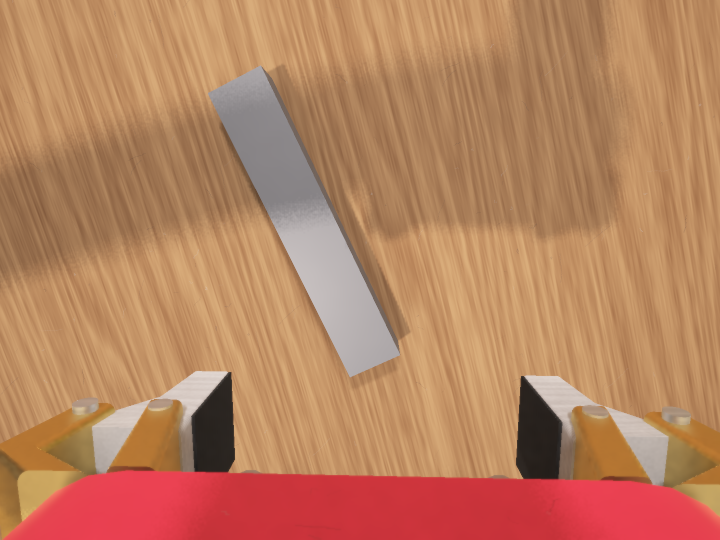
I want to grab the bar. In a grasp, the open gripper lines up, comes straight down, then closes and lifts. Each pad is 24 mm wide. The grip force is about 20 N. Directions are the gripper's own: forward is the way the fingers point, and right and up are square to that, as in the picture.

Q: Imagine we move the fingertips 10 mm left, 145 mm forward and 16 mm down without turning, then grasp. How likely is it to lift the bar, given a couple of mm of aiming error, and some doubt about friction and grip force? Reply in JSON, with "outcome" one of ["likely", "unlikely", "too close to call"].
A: {"outcome": "likely"}

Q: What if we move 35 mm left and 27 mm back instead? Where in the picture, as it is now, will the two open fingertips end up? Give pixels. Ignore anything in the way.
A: [19, 476] and [380, 484]

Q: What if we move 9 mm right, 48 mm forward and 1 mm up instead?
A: [299, 350] and [502, 353]

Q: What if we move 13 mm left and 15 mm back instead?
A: [156, 445] and [479, 451]

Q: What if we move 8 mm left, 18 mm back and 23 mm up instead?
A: [166, 352] and [514, 356]

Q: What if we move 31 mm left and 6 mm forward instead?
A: [128, 403] and [393, 407]

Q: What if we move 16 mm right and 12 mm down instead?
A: [297, 461] and [580, 467]

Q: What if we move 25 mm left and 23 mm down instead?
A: [143, 495] and [415, 501]
